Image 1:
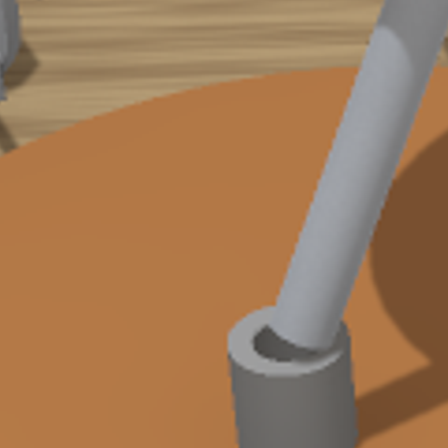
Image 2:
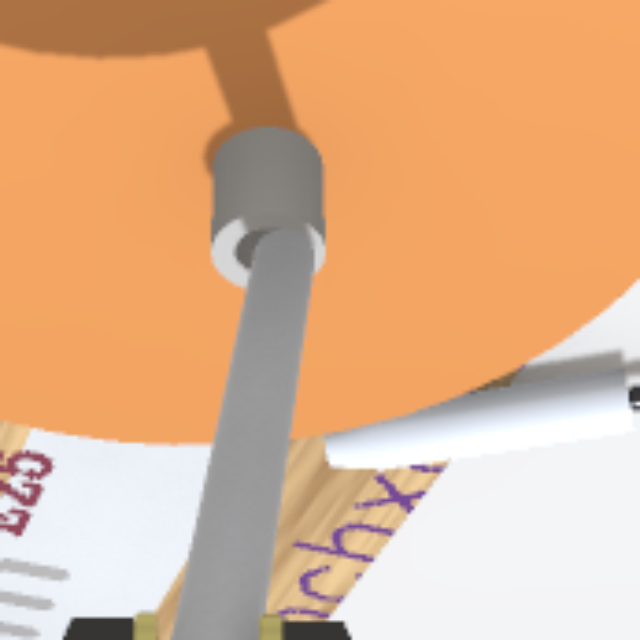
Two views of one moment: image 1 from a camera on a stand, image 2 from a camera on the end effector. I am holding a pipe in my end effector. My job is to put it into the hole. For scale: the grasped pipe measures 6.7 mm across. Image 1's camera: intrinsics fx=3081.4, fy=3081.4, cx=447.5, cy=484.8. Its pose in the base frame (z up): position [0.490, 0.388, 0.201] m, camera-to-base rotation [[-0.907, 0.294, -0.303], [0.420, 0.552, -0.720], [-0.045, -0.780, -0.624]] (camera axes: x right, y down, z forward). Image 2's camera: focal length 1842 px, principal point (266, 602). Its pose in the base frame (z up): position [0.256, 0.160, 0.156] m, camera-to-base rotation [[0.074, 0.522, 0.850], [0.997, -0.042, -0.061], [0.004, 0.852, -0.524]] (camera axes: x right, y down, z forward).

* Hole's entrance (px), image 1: (288, 339)
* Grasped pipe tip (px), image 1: (300, 333)
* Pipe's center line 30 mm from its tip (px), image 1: (399, 60)
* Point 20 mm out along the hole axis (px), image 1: (272, 171)
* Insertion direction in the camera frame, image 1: [0.04, 0.78, 0.62]
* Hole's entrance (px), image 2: (268, 253)
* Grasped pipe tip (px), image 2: (284, 258)
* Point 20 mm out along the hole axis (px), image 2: (269, 400)
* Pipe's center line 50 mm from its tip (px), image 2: (243, 485)
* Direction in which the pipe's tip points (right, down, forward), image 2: [0.08, -0.54, 0.84]
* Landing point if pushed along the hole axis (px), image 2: (284, 247)
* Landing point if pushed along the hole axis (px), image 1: (302, 346)
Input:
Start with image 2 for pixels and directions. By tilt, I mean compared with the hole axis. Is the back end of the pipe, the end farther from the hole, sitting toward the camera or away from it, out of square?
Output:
Toward the camera
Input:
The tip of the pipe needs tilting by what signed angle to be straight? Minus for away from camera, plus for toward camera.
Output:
+26°
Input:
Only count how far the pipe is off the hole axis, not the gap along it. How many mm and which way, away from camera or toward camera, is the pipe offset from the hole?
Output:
1 mm toward the camera.
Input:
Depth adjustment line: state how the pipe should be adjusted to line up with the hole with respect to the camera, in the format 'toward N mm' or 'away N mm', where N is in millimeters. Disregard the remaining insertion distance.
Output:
away 1 mm
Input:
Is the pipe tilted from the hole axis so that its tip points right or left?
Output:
Right
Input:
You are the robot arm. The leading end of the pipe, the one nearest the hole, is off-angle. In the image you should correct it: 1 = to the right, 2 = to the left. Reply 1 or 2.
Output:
2
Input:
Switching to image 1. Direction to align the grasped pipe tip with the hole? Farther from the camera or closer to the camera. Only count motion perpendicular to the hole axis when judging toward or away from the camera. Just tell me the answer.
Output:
Farther
